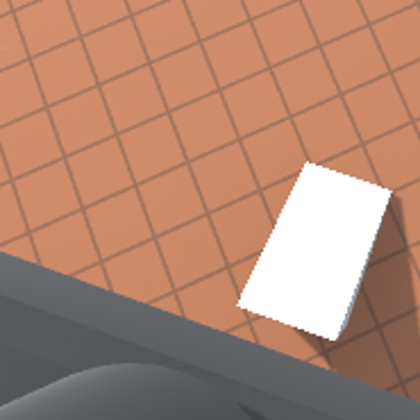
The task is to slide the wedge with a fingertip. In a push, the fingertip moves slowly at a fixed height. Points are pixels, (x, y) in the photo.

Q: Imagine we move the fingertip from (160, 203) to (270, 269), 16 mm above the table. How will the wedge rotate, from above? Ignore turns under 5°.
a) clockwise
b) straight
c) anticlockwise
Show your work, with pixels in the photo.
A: In the photo, it goes mostly right.
The center of mass is at (316, 261). Projected to the push's height, it's at (311, 263).
The push's line passes below the center of mass.
Pushing right, below the center of mass, turns it counterclockwise.
Answer: c
